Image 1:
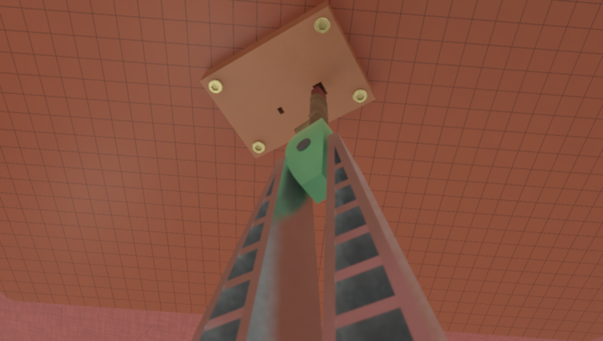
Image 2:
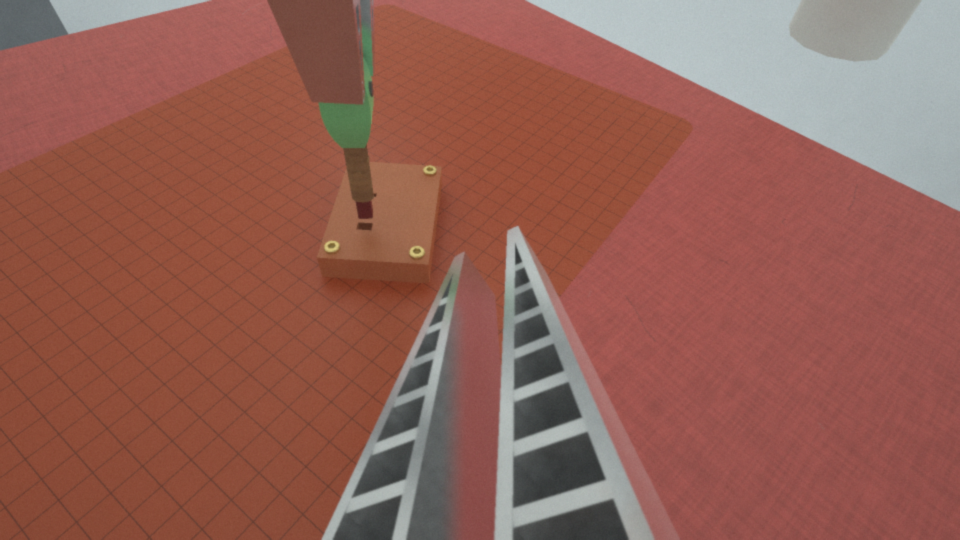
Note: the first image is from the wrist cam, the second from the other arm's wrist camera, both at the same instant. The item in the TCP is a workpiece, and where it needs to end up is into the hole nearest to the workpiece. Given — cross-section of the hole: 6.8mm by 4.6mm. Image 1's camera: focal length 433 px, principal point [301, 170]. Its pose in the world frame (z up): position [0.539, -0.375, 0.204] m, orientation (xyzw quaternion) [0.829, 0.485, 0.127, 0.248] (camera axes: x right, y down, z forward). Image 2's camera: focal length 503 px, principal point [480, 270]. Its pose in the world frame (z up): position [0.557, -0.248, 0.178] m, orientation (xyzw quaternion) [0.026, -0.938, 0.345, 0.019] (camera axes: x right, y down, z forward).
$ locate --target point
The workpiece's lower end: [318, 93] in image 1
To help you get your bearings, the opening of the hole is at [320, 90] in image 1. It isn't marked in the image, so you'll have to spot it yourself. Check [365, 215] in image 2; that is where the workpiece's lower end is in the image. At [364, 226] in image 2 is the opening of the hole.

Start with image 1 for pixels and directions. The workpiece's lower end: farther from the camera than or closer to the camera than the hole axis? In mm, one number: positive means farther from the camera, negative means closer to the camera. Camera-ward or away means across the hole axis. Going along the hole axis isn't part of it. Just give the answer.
-1.3
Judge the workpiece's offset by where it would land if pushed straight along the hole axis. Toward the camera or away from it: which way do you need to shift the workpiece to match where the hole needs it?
Away
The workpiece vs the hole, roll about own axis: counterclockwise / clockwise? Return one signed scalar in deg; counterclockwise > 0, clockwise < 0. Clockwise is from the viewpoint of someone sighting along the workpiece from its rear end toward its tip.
6
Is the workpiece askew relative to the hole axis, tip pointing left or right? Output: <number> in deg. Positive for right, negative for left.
0
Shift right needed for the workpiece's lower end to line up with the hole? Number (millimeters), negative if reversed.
0.6
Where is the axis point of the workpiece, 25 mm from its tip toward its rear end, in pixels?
[318, 116]
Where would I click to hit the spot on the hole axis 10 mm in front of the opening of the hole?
[320, 98]
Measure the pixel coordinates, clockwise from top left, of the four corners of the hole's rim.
[312, 86], [320, 81], [327, 93], [319, 98]
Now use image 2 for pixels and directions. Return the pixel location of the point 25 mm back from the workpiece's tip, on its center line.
[358, 171]
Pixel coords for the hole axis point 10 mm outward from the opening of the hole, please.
[361, 210]
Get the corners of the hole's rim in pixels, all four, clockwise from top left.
[358, 222], [373, 223], [371, 230], [356, 229]
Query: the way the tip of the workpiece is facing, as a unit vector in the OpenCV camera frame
[-0.06, 0.65, 0.76]
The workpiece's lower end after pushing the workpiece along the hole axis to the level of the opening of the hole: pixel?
[367, 226]
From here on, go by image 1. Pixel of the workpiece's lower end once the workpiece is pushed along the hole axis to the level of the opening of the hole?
[318, 87]
